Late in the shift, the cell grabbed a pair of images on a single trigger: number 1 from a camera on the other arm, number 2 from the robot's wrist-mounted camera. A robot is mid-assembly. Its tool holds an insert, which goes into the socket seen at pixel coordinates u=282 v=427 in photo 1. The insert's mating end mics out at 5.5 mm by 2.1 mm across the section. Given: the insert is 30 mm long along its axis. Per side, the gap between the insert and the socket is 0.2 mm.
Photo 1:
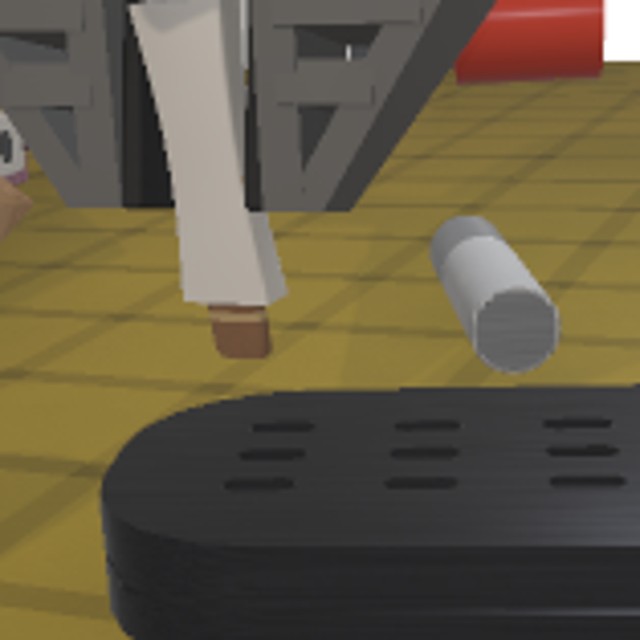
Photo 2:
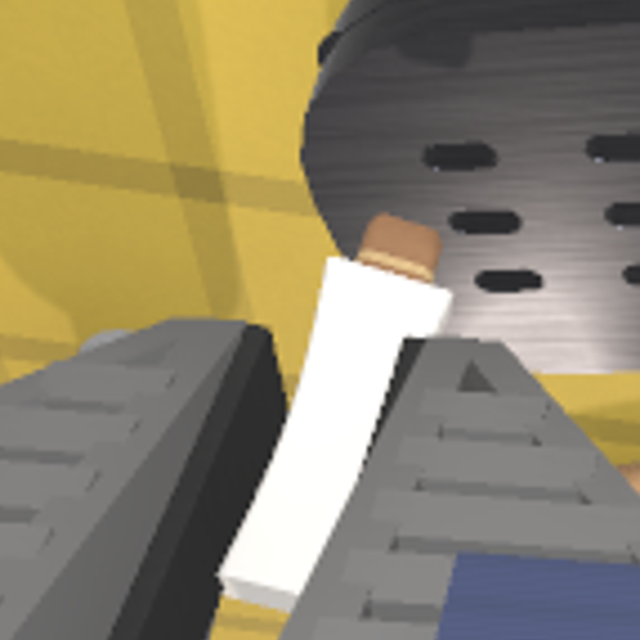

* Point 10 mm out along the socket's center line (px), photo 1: (275, 316)

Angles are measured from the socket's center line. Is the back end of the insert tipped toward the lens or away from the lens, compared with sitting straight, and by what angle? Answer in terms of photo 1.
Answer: Toward the lens, 3°

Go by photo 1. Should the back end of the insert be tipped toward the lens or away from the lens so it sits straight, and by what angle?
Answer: Away from the lens, 3°
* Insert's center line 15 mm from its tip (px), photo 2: (351, 403)

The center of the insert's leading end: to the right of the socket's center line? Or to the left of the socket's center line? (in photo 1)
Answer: Left

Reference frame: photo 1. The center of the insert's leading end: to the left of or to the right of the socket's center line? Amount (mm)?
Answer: 2.8 mm left
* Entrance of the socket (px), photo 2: (459, 157)
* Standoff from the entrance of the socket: 6.7 mm

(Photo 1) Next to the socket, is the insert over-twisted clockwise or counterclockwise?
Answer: clockwise

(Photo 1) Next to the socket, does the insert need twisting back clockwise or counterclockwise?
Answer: counterclockwise
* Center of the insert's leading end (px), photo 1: (245, 354)
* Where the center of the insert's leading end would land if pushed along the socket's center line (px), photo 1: (250, 429)

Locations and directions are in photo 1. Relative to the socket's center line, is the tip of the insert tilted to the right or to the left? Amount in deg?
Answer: 6° right

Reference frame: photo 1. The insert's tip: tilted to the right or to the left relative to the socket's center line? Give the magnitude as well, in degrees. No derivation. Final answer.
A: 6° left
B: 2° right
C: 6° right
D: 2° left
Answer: C

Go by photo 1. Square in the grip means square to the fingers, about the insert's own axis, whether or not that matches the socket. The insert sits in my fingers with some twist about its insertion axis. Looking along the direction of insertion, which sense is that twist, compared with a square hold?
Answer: Clockwise

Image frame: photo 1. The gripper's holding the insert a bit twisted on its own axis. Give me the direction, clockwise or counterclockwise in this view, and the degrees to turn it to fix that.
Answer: Counterclockwise, 15°
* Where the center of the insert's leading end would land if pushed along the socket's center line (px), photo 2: (425, 162)
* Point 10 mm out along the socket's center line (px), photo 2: (434, 258)
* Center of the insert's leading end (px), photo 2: (407, 229)

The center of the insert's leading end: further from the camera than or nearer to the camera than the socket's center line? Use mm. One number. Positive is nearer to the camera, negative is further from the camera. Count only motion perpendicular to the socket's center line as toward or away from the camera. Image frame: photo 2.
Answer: -1.6
